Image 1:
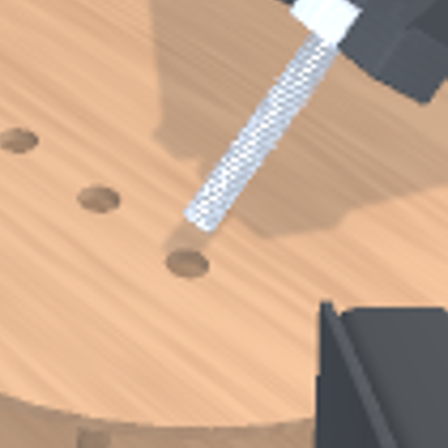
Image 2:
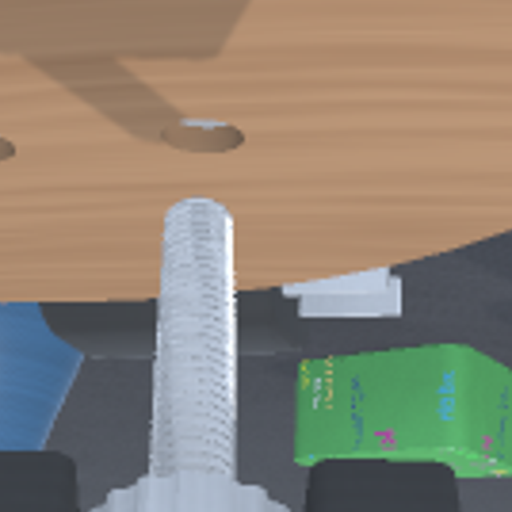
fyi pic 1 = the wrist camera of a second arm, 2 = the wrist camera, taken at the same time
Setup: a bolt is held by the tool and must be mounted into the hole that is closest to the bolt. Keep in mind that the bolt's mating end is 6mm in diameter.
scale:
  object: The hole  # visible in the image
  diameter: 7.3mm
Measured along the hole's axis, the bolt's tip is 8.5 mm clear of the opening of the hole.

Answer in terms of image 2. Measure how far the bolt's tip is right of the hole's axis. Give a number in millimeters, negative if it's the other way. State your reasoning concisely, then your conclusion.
Tip at (198, 223), hole at (202, 137)
Gap along the axis ≈ 8.5 mm
Pushed straight in, it lands at (203, 133)
Its miss has a component of 0.5 px right
Scale that way ≈ 11.58 px/mm
Offset = 0.5 / 11.58 = 0.0 mm
Final answer: 0.0
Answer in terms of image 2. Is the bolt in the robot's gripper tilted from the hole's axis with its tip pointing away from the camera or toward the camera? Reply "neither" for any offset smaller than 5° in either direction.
away
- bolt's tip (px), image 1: (198, 221)
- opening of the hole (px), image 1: (187, 263)
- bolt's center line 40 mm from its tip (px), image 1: (345, 14)
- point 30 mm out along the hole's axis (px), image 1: (211, 111)
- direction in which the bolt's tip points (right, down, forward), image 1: [-0.52, 0.76, 0.39]
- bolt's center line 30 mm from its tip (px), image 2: (192, 482)
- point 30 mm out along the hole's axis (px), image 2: (185, 473)
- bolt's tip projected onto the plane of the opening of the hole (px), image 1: (191, 262)
